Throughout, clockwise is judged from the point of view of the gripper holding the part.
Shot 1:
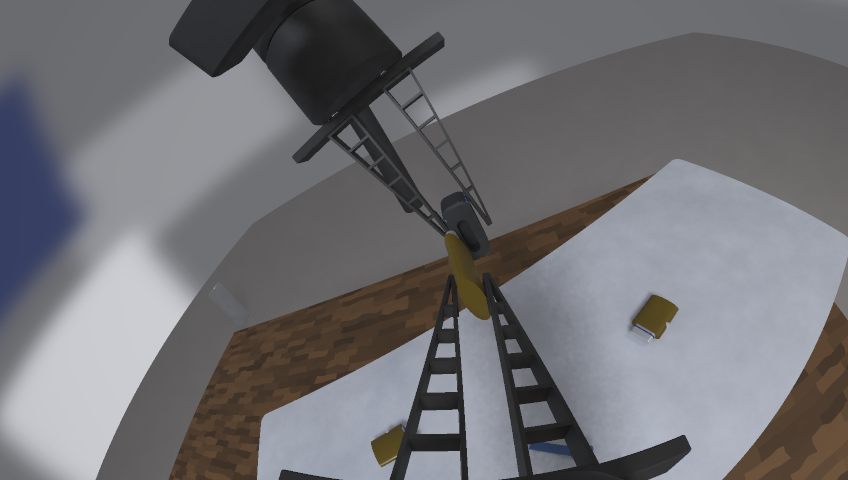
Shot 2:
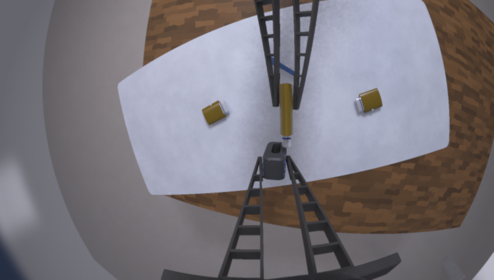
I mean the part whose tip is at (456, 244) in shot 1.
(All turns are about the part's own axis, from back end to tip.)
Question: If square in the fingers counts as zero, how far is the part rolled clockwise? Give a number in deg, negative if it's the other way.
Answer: -25
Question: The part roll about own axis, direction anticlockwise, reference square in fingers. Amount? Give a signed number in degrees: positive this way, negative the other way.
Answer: 25
